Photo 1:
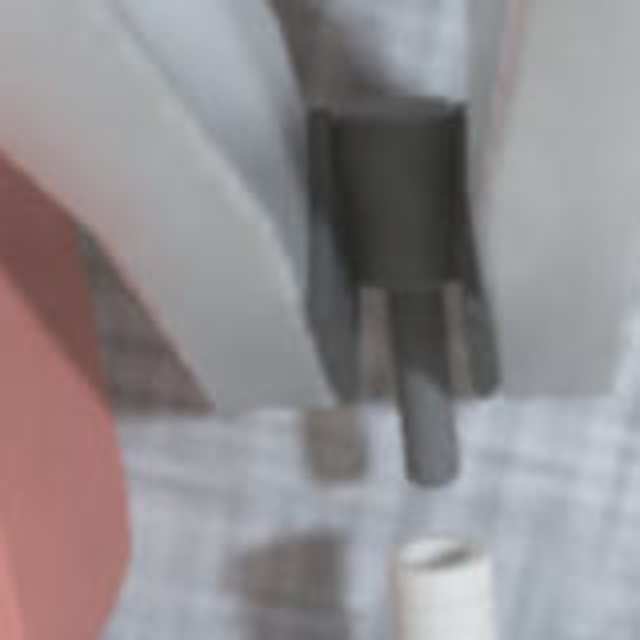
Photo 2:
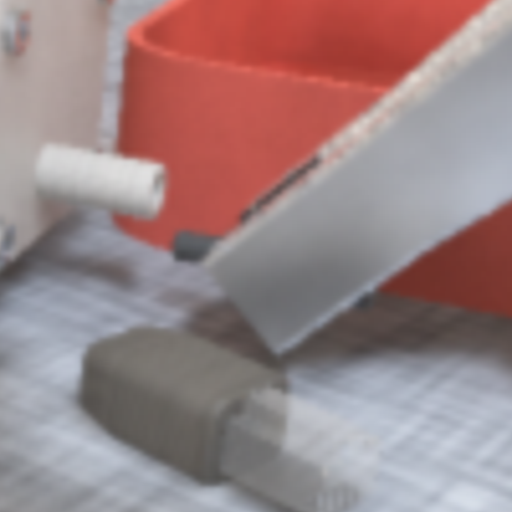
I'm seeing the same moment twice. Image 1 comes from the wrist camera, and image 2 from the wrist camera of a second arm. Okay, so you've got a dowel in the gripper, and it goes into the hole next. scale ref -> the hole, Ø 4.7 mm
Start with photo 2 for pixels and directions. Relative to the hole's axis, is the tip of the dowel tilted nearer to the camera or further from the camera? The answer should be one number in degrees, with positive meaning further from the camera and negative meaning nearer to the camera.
0
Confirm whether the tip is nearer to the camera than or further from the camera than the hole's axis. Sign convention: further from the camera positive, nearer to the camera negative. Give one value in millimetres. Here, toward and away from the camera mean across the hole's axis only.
3.1
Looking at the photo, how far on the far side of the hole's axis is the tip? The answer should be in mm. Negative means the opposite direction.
3.1
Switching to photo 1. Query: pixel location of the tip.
(433,480)
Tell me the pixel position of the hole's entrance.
(437,552)
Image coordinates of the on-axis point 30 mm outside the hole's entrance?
(404,165)
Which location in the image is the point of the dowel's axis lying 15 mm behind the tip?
(415,302)
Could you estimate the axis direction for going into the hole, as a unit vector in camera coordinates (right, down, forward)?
[0.04, 0.90, 0.44]
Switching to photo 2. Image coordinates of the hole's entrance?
(157,192)
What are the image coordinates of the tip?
(174,244)
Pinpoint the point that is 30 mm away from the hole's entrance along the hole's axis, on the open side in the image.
(359,230)
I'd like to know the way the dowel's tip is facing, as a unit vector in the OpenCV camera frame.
[-0.95, -0.13, 0.29]
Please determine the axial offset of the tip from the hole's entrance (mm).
3.2
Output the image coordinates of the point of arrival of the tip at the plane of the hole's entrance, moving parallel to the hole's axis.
(153,240)
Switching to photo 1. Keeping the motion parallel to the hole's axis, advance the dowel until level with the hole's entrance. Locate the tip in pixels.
(436,517)
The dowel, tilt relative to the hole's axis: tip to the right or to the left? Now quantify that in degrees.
1 degree right
